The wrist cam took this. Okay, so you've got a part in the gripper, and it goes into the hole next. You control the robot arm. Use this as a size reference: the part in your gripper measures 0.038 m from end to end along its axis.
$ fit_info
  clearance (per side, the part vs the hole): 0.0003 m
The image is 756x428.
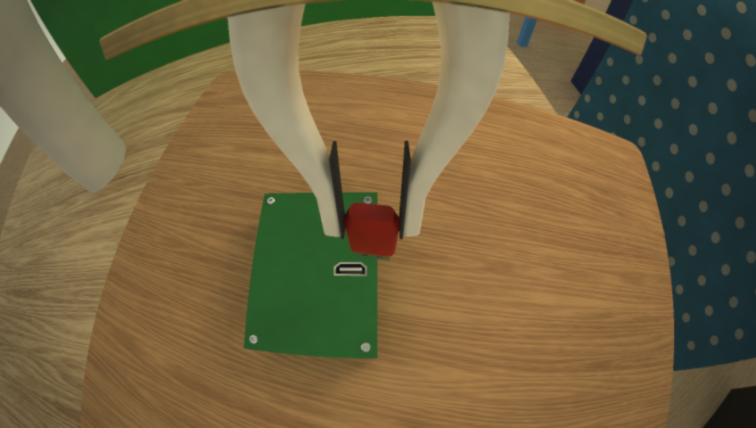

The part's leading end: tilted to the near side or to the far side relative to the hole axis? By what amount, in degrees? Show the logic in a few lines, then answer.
Leading end at [373, 254]
30 mm back along its center line: [371, 223]
If it were straight, that would be at [371, 225]
The difference has a component of 2.1 px to the far side
At about 2.81 px/mm, that's 2.1 / 2.81 = 0.7 mm
Its top leans asin(0.7 / 30) = 1° that way, so its leading end points to the near side
=> near side, 1°

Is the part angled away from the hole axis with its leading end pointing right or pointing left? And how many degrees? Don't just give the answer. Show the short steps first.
Leading end at [373, 254]
30 mm back along its center line: [371, 223]
If it were straight, that would be at [371, 225]
The difference has a component of 0.4 px right
At about 3.06 px/mm, that's 0.4 / 3.06 = 0.1 mm
Its top leans asin(0.1 / 30) = 0° that way
=> 0°

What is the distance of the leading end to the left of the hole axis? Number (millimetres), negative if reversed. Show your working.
Leading end at [373, 254], hole at [350, 268]
Gap along the axis ≈ 23.4 mm
Pushed straight in, it lands at [374, 268]
Its miss has a component of 23.2 px right
Scale that way ≈ 2.01 px/mm
Offset = 23.2 / 2.01 = 11.5 mm
=> -11.5

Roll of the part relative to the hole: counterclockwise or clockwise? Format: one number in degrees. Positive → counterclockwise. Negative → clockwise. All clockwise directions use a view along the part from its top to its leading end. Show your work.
Across its leading end, its midline runs from [356, 252] to [389, 256]
Matched to the hole, that would run from [356, 254] to [389, 254]
So it's rolled about 7° clockwise
=> -7

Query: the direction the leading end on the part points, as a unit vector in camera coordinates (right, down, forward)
[0.00, 0.46, 0.89]

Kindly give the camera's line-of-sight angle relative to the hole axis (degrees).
16°
